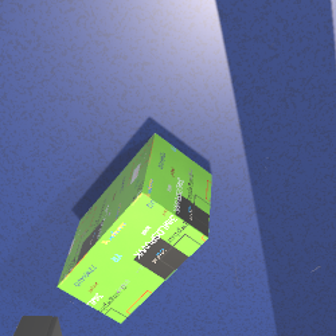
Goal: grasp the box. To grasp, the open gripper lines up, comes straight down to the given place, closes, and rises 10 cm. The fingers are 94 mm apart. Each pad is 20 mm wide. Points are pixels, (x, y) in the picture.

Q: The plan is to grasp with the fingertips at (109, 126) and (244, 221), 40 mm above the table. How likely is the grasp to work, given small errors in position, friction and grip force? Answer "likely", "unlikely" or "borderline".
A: borderline
